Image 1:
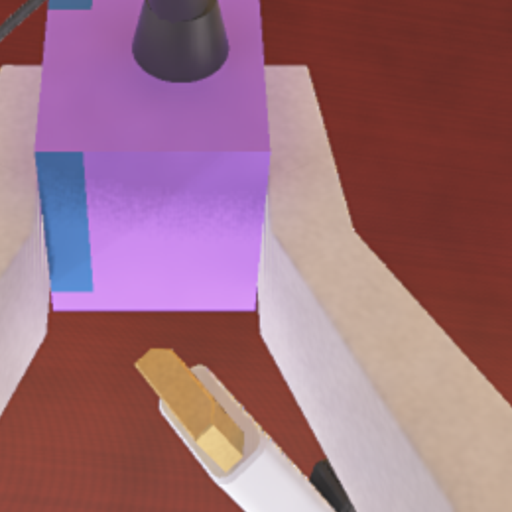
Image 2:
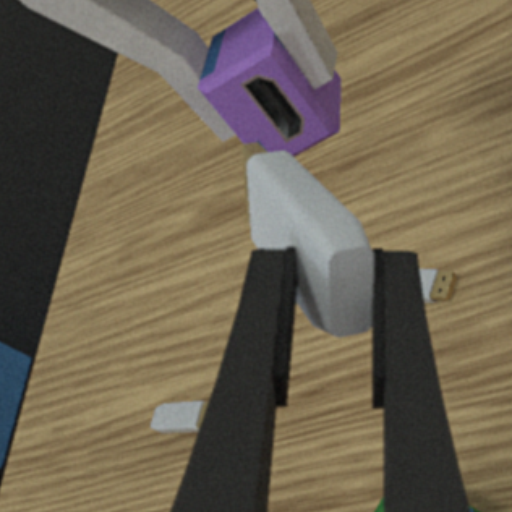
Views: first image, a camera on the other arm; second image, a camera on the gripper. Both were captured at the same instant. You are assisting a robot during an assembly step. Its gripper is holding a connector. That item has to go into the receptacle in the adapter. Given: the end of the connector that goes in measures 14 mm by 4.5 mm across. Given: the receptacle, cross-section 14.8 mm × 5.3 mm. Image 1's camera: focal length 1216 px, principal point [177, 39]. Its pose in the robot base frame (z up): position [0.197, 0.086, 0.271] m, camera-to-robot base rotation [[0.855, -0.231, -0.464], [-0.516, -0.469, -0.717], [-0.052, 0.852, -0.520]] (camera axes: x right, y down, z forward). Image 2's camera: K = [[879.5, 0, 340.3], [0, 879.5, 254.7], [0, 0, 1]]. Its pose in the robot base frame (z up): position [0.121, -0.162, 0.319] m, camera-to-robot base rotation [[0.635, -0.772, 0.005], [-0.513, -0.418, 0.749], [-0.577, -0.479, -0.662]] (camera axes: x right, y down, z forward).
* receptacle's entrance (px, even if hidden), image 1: [178, 218]
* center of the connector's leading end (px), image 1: [177, 387]
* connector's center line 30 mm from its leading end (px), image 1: [274, 488]
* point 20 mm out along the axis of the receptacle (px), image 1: [176, 323]
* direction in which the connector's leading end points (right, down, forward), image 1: [-0.43, -0.63, -0.65]
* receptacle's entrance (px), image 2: [276, 106]
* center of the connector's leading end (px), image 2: [256, 180]
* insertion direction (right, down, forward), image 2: [0.01, -0.63, 0.77]
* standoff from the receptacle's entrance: 29.6 mm
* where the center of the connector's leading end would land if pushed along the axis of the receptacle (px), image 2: [269, 96]
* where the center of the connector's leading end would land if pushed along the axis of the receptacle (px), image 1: [179, 240]
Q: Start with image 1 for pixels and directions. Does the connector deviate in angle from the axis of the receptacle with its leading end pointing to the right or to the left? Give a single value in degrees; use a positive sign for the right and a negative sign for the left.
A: -26
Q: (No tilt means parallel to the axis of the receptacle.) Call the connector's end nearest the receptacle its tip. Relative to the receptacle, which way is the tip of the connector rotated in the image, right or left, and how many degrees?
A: Left, 26 degrees
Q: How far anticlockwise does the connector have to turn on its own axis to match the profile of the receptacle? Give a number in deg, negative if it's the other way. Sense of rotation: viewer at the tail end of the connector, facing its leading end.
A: 34
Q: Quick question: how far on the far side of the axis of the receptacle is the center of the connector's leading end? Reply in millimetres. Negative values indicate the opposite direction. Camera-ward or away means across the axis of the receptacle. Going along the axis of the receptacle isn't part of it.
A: -2.6
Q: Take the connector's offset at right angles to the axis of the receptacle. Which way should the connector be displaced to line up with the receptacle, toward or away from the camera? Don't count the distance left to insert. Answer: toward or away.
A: away
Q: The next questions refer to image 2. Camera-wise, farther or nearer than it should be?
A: Nearer
